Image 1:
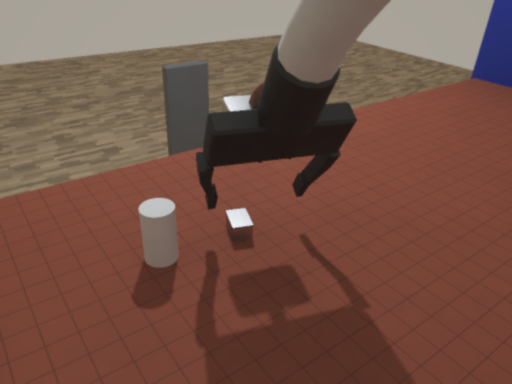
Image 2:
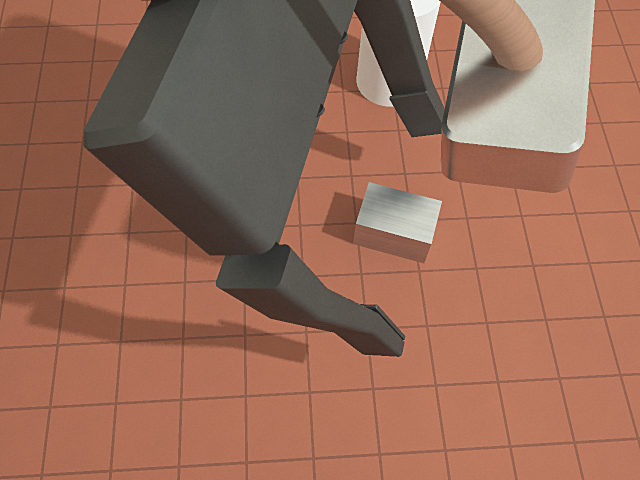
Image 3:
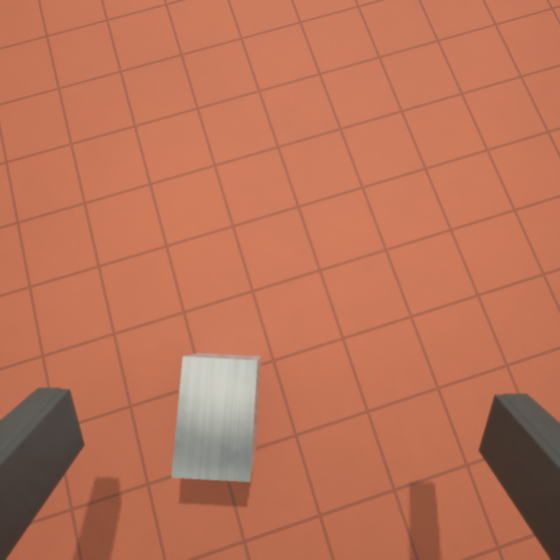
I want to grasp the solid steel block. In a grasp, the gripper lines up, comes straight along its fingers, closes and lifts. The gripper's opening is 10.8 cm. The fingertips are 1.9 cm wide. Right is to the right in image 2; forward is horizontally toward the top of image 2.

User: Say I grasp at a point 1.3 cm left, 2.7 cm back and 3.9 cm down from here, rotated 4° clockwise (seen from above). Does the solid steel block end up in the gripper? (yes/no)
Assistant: no
